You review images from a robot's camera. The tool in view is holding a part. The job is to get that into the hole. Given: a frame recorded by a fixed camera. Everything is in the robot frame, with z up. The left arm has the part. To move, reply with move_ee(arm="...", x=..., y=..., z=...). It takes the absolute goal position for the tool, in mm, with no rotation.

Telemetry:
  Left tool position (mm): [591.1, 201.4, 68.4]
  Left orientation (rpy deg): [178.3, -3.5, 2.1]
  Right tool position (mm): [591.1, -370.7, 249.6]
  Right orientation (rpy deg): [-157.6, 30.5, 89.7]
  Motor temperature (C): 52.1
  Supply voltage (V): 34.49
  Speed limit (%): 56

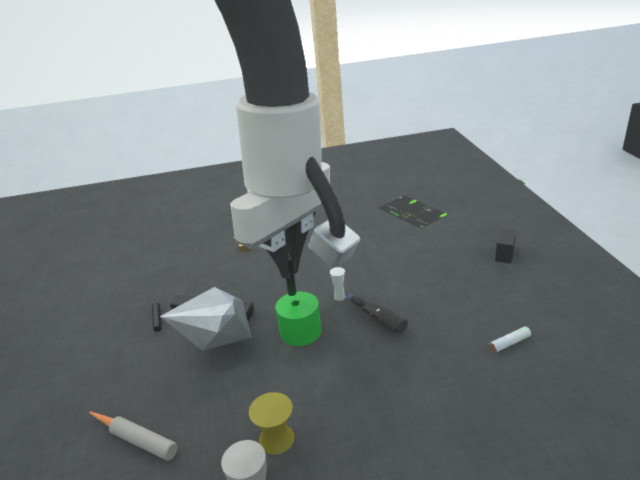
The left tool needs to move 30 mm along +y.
move_ee(arm="left", x=591.1, y=231.4, z=68.4)

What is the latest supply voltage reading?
34.49 V
